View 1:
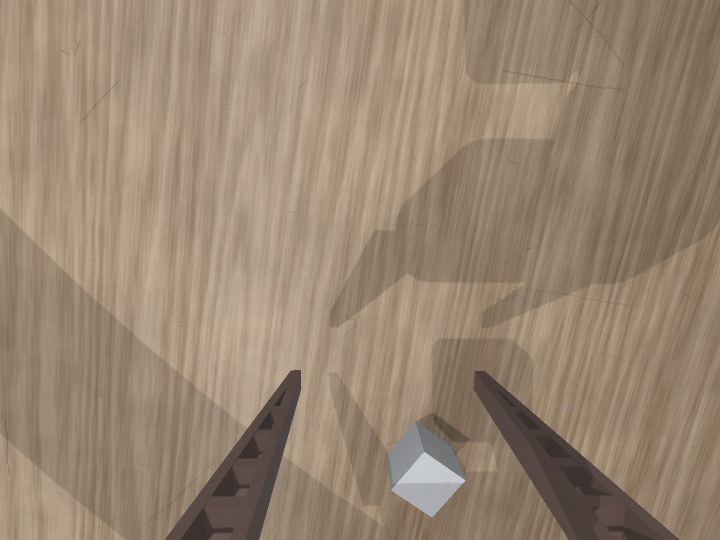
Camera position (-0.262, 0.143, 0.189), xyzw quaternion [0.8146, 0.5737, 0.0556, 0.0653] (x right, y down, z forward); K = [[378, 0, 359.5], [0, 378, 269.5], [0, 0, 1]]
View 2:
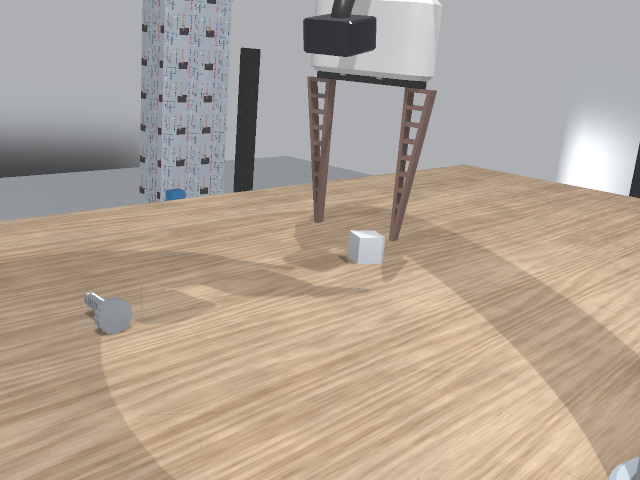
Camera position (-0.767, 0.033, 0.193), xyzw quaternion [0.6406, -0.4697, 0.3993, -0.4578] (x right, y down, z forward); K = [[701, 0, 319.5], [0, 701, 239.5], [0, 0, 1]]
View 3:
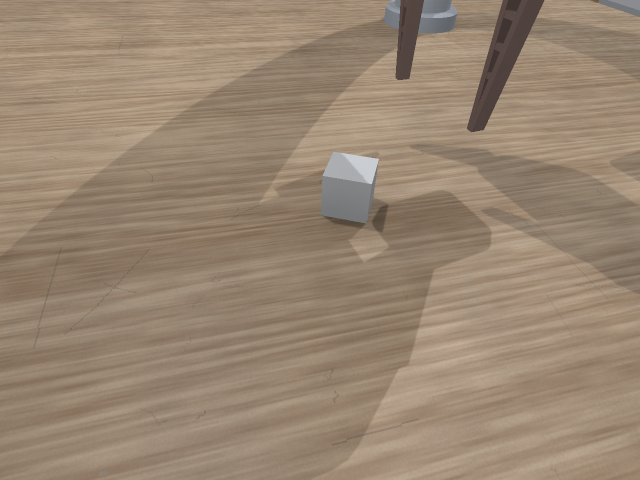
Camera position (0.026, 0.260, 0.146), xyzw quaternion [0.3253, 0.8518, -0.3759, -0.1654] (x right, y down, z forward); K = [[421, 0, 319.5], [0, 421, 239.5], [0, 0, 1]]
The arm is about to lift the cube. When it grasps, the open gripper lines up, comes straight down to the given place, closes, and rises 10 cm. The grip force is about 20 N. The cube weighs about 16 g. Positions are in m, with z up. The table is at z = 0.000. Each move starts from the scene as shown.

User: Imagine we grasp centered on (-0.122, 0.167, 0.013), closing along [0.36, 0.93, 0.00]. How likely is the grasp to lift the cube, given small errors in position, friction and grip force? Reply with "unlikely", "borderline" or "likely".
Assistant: unlikely

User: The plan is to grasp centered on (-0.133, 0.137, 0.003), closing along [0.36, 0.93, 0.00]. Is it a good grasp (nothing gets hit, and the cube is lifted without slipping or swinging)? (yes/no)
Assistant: no

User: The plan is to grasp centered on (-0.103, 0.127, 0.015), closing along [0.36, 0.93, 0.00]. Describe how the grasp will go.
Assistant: A finger catches its edge, and pushes it aside.

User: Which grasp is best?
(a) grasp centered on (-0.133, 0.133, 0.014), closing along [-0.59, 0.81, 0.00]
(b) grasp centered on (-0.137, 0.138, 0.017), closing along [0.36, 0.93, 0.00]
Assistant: (a)

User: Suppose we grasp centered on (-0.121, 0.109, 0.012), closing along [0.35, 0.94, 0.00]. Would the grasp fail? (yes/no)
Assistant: yes

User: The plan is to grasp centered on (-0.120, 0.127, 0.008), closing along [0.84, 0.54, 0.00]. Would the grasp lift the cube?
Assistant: Yes

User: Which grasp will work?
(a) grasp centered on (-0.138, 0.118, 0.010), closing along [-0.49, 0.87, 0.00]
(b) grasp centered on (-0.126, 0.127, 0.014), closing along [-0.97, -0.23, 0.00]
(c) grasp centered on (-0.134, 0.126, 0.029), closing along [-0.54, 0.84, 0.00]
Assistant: (b)
